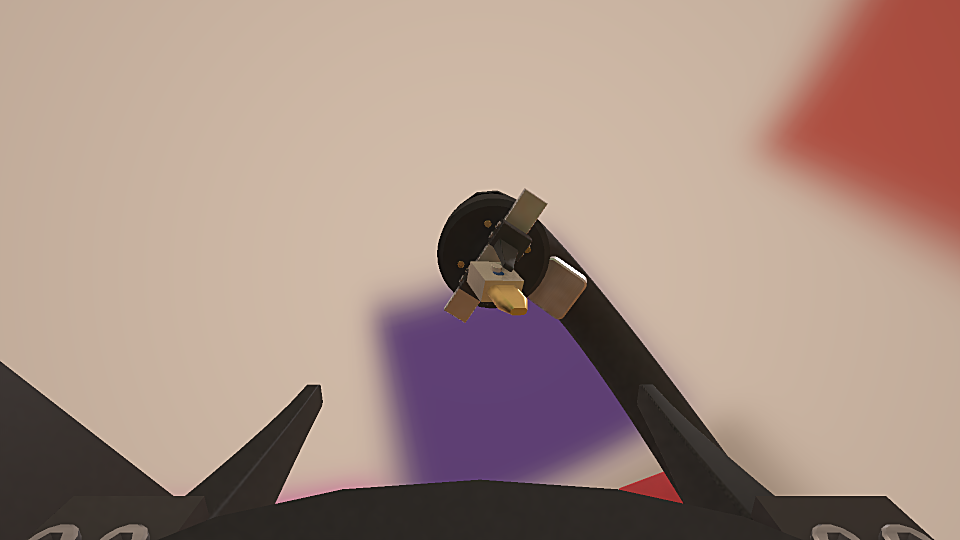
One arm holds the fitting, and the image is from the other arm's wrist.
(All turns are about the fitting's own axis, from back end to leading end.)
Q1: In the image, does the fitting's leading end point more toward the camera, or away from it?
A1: toward

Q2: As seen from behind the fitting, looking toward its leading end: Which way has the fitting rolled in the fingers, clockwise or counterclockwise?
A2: clockwise

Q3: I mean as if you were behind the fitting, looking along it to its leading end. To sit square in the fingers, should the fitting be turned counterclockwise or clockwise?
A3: counterclockwise

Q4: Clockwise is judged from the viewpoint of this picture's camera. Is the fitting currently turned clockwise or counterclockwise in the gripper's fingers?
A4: counterclockwise
